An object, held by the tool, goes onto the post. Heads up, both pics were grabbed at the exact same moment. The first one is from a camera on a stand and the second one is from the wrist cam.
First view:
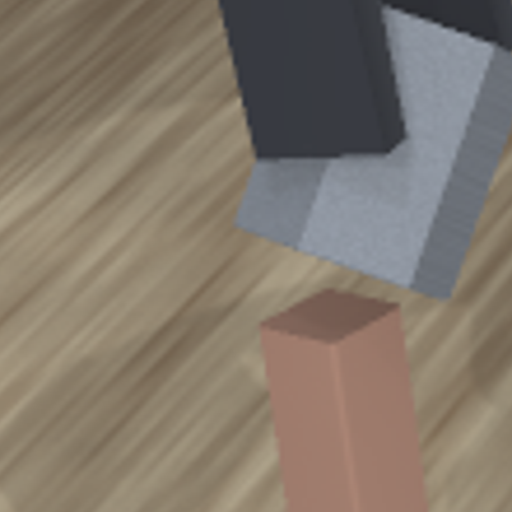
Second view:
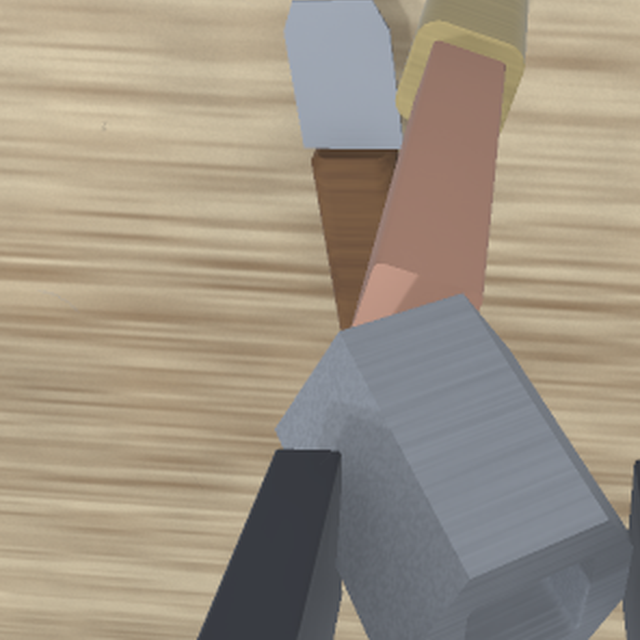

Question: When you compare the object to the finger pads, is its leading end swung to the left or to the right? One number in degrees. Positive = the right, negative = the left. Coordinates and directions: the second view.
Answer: -29
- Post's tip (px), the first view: [329, 315]
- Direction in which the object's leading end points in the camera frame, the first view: [-0.33, 0.94, 0.02]
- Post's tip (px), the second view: [413, 324]
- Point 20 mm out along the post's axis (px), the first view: [306, 160]
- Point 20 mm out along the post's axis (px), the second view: [392, 436]
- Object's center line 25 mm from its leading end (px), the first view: [411, 65]
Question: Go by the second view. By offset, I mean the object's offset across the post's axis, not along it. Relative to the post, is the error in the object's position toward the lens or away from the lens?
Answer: Away from the lens
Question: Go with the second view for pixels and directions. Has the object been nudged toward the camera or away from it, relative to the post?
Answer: Away from it
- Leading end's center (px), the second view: [396, 385]
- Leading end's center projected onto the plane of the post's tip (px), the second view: [404, 347]
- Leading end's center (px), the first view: [340, 264]
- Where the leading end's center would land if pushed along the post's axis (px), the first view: [349, 320]
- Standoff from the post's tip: 7 mm
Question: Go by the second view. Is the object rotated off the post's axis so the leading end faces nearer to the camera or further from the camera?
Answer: Nearer
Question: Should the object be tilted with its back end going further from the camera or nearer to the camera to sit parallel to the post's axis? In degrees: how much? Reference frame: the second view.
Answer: Nearer, 12°
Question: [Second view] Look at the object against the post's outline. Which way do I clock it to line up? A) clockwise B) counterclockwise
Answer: A
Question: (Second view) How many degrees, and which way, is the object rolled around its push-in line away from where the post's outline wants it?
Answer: 17° counterclockwise.
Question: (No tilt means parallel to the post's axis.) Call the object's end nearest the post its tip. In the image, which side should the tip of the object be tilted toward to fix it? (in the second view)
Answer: Right
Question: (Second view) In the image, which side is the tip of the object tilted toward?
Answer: Left
